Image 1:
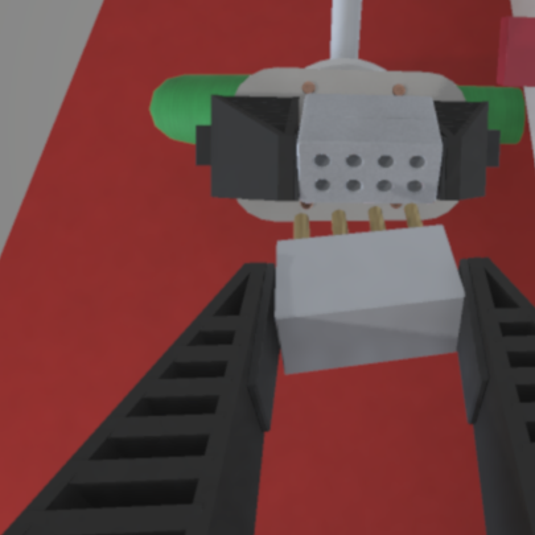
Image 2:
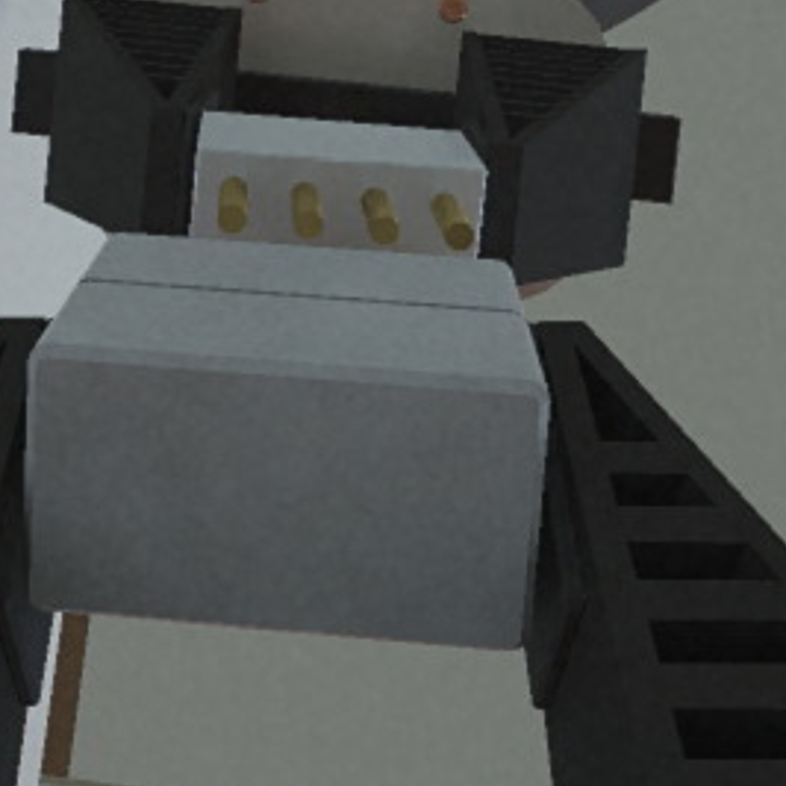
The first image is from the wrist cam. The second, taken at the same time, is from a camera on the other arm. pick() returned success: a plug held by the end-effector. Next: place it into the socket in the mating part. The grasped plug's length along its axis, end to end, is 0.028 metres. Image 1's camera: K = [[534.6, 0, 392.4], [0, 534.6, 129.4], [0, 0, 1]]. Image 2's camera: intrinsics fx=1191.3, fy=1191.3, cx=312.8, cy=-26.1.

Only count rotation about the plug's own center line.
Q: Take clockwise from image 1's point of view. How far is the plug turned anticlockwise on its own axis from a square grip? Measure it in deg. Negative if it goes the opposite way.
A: 0.0
